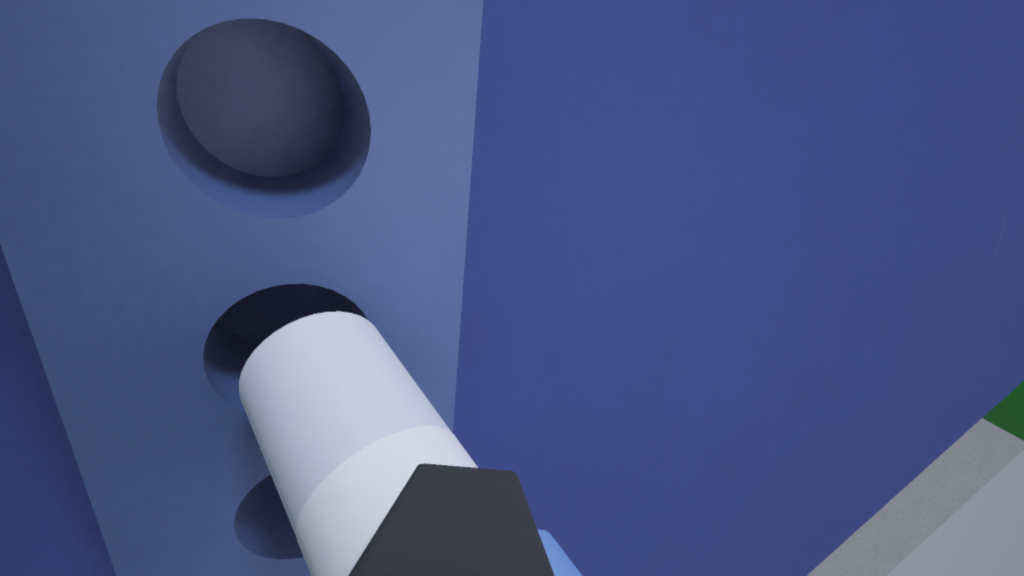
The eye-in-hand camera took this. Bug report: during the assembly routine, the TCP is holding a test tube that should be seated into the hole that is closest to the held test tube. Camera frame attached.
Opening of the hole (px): (294, 354)
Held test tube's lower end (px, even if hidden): (313, 364)
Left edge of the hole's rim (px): (205, 372)
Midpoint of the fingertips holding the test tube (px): (456, 572)
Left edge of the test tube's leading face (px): (246, 388)
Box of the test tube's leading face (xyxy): [245, 313, 372, 412]
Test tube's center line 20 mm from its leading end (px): (375, 475)
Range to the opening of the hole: 7.8 cm
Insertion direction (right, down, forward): [-0.42, -0.43, 0.80]
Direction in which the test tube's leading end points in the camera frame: [-0.59, -0.55, 0.60]
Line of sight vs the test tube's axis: 47 degrees
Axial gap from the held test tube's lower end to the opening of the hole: 3 mm
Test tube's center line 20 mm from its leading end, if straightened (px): (334, 468)
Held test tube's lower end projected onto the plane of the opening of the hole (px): (311, 354)
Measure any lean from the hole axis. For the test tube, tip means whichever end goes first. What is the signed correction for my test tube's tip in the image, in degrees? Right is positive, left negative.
12°
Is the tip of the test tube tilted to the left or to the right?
The tip is tilted to the left.
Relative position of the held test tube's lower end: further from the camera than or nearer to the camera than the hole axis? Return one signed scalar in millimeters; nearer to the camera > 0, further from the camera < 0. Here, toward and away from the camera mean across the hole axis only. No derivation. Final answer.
-1
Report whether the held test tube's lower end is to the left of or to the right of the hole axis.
Right
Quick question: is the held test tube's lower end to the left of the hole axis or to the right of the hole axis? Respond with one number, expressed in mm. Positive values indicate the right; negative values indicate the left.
+2
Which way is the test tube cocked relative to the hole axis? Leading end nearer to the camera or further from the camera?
Nearer
